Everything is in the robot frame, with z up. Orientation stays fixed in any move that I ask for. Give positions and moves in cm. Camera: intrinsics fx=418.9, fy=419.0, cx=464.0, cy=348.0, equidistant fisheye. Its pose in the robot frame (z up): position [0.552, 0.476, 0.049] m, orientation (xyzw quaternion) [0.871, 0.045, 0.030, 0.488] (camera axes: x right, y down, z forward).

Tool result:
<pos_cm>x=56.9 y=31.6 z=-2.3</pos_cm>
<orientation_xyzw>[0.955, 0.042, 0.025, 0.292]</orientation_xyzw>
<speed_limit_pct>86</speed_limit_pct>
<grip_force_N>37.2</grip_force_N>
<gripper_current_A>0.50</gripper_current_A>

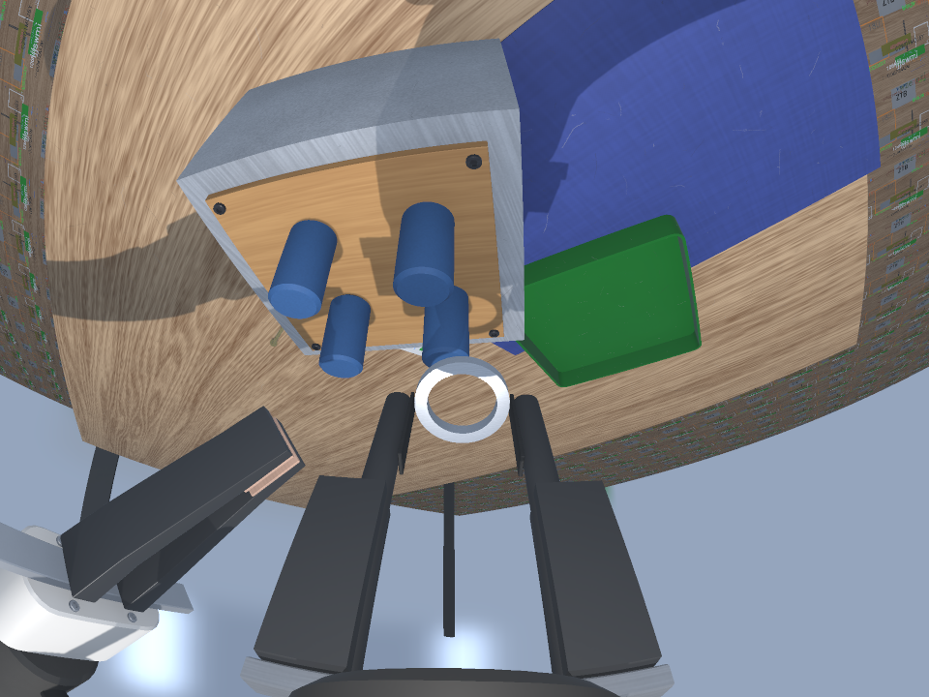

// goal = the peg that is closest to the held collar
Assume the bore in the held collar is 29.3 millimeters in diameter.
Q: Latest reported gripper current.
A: 0.50 A
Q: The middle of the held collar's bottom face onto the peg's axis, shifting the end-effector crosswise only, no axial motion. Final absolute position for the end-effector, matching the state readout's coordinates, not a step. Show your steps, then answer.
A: Now at x=56.9 y=31.6 z=-2.3
Move by x=-0.7 y=0.0 z=0.0
x: 56.9 - 0.7 = 56.2
y: 31.6 + 0.0 = 31.6
z: -2.3 + 0.0 = -2.3
Answer: x=56.2 y=31.6 z=-2.3
